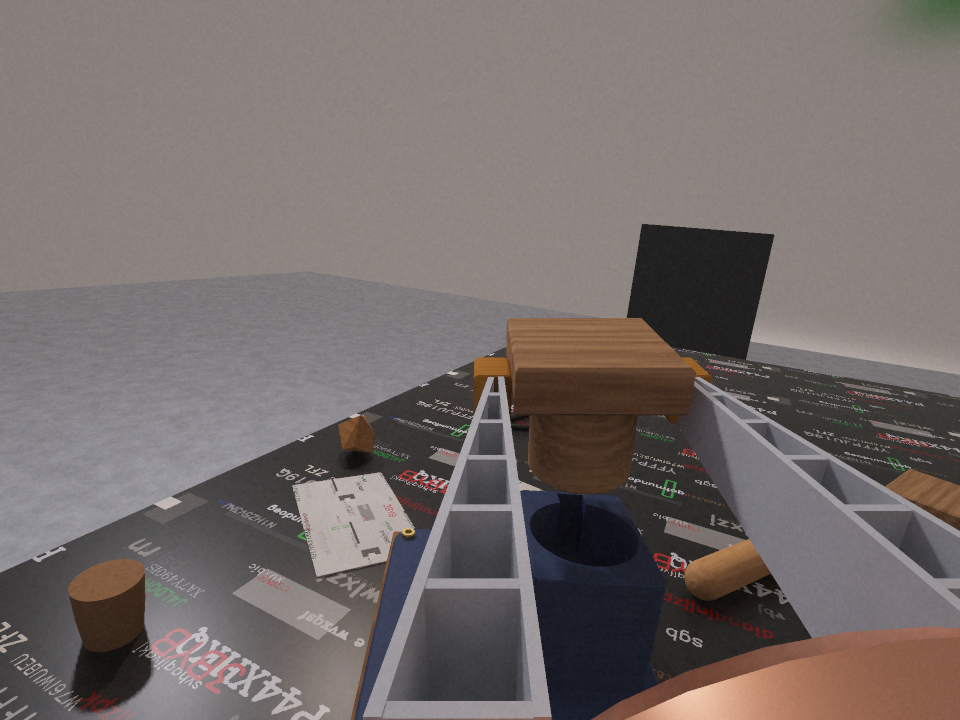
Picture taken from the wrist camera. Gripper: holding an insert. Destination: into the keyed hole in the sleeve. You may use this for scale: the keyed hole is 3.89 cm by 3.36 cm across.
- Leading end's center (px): (578, 466)
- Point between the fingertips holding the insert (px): (582, 380)
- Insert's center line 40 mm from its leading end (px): (587, 352)
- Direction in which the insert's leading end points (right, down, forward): [0.00, 0.93, 0.36]
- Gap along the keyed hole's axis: 15 mm
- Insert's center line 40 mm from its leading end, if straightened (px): (595, 349)
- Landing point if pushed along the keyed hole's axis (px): (572, 505)

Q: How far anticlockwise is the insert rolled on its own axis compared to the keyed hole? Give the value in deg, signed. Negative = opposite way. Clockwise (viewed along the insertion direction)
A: -1

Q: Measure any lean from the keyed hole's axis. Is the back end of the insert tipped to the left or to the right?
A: left

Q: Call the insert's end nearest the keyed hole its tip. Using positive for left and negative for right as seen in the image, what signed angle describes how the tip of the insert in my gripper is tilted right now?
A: -3°

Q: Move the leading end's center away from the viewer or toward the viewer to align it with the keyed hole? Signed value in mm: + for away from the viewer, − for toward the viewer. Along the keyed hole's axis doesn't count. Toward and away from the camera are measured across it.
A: -14

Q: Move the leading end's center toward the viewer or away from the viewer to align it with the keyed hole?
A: Toward

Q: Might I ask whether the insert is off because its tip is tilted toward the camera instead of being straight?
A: No

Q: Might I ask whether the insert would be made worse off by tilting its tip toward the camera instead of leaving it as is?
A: No
